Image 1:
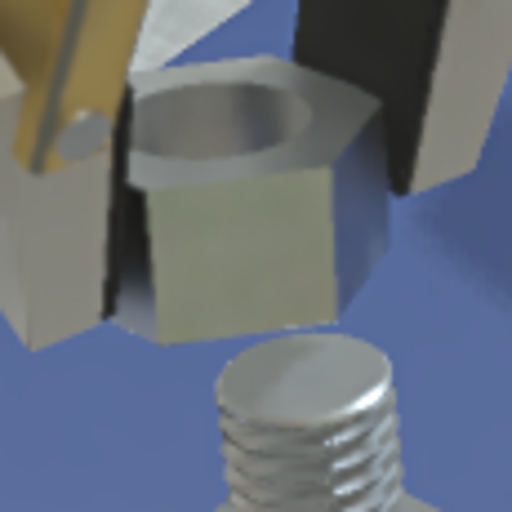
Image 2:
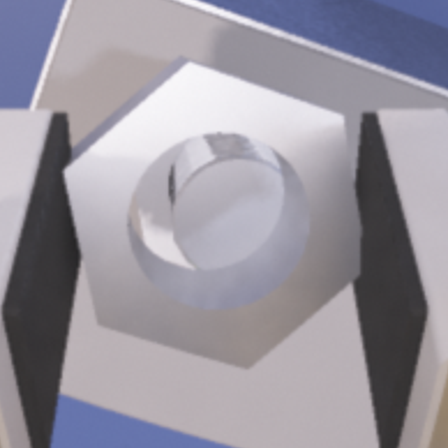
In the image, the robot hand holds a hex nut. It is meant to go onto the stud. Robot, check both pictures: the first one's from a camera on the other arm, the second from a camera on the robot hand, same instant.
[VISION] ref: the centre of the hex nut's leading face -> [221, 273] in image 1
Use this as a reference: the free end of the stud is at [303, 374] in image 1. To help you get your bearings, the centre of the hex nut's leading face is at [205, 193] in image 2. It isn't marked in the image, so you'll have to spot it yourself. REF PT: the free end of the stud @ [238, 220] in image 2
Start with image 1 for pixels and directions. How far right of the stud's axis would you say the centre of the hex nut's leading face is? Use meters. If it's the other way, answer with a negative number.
-0.0060

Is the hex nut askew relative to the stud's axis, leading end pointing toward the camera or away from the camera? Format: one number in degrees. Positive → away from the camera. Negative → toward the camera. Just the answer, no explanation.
-3

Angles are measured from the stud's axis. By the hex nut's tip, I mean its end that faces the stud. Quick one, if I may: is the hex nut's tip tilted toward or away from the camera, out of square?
Toward

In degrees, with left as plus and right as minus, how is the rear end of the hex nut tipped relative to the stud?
-3°

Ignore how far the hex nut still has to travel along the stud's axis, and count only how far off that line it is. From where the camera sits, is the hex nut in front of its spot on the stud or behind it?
behind

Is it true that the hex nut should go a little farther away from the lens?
No

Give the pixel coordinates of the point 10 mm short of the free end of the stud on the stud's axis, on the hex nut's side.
[292, 269]

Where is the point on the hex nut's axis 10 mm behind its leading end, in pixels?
[214, 161]

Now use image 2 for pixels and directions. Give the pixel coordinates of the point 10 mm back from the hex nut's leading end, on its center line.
[215, 214]

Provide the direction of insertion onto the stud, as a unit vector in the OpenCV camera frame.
[-0.04, -0.04, 1.00]

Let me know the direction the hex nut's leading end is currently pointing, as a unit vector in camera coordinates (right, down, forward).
[-0.10, -0.02, 0.99]

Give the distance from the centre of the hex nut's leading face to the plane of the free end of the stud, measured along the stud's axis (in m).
0.0090 m

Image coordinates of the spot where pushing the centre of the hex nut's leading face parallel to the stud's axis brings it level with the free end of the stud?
[203, 176]

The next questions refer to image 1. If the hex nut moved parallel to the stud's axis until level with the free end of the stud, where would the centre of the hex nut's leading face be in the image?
[232, 366]

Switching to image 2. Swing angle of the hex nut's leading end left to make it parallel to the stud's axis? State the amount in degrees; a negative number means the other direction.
-4

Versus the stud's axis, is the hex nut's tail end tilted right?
Yes

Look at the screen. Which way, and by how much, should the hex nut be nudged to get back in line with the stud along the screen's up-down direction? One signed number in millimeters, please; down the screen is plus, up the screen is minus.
+5.3 mm

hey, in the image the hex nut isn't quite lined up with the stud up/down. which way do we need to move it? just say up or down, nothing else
down
